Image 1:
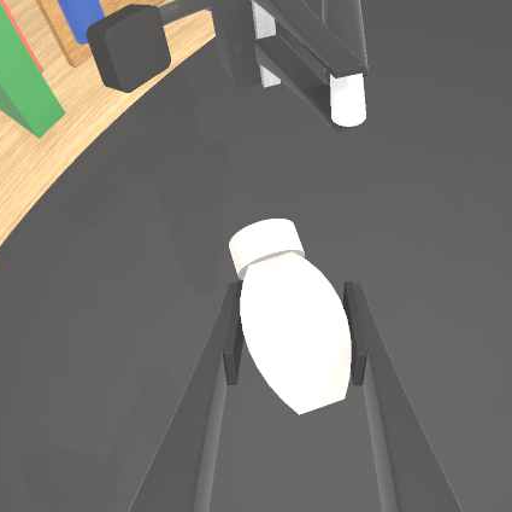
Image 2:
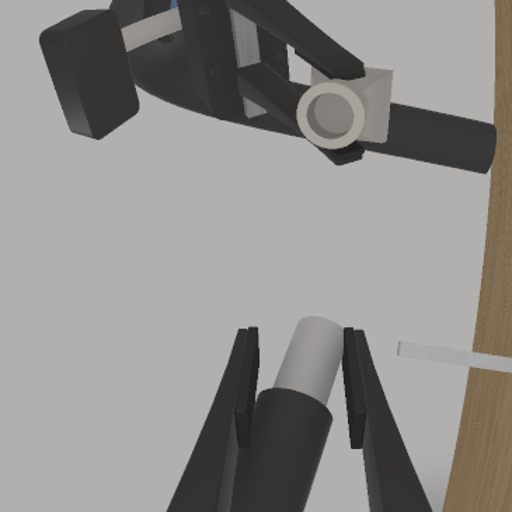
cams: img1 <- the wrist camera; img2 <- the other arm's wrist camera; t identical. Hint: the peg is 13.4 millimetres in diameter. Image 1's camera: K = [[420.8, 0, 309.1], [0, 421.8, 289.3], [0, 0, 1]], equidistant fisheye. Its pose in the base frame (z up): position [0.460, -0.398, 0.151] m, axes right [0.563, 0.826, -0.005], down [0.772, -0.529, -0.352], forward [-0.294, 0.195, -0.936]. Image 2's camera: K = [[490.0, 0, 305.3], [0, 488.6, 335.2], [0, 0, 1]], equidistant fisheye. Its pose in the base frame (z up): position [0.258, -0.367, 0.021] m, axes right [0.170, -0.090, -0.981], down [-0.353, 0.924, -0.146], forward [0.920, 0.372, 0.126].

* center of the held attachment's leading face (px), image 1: [261, 235]
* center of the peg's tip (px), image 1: [348, 116]
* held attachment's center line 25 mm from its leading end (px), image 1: [287, 313]
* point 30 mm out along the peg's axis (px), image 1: [352, 183]
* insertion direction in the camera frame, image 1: [0.00, -0.97, 0.25]
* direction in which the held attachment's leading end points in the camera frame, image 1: [-0.33, -0.91, 0.25]
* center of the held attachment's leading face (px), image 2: [330, 116]
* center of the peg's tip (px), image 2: [322, 332]
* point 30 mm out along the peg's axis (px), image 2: [350, 251]
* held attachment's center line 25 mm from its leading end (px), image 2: [347, 104]
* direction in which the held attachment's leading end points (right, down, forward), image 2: [-0.28, 0.56, -0.78]
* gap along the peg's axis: 55.0 mm
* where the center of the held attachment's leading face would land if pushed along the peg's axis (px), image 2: [262, 241]
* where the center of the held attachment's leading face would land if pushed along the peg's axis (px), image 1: [269, 94]
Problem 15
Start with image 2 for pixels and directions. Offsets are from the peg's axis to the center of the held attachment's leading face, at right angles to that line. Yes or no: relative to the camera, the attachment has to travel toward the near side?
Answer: No
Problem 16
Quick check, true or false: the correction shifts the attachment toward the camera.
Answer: False
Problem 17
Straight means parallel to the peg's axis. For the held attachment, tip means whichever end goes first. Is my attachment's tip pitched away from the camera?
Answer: No.
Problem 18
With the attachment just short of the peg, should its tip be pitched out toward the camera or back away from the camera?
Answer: Back away from the camera
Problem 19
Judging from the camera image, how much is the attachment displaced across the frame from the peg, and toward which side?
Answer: 21.0 mm toward the left
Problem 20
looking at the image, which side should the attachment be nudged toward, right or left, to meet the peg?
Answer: right
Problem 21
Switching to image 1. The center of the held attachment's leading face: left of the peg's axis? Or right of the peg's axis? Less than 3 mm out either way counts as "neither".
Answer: left
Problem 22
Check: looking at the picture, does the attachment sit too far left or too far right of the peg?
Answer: Too far left
